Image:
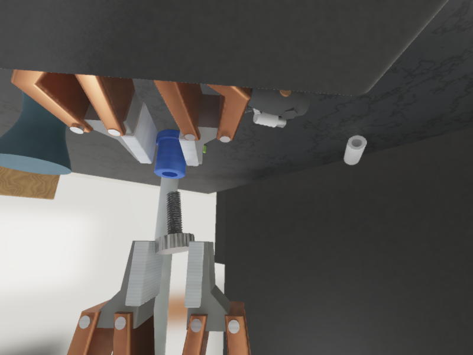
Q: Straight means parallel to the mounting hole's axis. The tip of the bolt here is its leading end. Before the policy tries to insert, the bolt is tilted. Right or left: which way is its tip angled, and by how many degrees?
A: Left, 7.4 degrees
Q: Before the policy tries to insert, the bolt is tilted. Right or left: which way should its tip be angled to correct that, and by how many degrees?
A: Right, 7.4 degrees
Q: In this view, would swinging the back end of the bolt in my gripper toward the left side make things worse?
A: No
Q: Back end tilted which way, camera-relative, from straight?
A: Toward the camera.
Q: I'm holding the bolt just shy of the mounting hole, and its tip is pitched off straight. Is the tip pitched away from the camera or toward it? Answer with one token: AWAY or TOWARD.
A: AWAY
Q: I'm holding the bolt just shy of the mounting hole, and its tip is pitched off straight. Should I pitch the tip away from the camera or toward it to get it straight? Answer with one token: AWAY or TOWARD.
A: TOWARD
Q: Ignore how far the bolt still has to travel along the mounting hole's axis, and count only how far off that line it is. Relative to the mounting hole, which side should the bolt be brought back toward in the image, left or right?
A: Left
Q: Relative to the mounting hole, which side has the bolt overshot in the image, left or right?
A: Right
